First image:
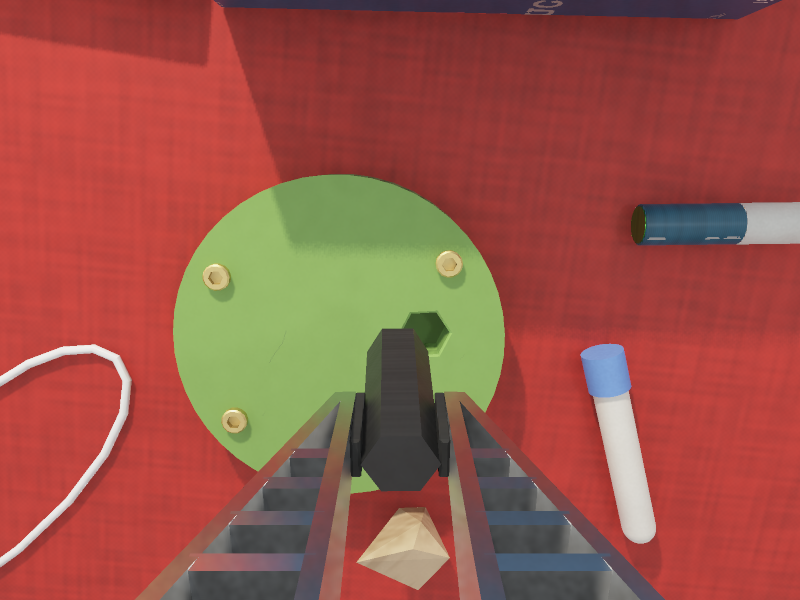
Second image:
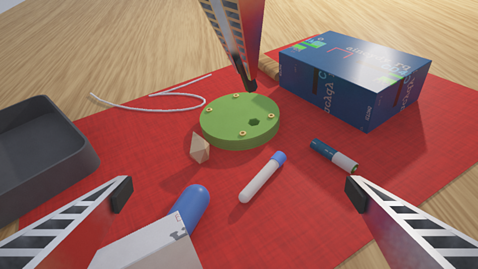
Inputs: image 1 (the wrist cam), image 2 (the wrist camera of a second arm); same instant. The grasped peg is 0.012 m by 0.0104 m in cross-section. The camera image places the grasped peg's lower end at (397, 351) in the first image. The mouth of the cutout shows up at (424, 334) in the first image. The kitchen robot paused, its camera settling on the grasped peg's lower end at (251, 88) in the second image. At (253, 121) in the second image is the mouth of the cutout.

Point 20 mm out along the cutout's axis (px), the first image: (428, 359)
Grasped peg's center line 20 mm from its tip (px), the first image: (399, 413)
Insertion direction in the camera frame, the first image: [0.00, -0.22, 0.98]
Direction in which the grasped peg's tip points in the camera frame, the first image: [-0.02, -0.44, 0.90]
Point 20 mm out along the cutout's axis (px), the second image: (252, 105)
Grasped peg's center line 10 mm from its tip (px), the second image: (249, 80)
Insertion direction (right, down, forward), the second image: [0.10, 0.76, 0.64]
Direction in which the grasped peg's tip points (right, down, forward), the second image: [0.28, 0.63, 0.73]
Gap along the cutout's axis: 32.9 mm
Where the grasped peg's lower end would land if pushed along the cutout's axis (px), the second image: (254, 116)
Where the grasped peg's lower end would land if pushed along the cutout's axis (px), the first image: (398, 311)
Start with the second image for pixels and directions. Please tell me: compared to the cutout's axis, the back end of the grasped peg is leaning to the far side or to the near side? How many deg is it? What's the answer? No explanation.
9° to the near side
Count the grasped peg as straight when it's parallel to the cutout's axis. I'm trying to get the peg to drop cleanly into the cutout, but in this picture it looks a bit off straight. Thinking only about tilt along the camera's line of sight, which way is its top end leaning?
Toward the camera
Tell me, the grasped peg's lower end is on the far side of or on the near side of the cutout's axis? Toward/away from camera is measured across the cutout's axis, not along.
Far side
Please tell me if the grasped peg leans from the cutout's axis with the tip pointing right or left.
Right
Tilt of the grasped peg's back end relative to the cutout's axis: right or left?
Left
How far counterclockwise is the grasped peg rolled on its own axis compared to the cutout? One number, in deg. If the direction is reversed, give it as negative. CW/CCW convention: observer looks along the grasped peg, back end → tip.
-3
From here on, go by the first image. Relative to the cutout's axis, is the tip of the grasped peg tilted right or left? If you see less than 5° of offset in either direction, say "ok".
ok
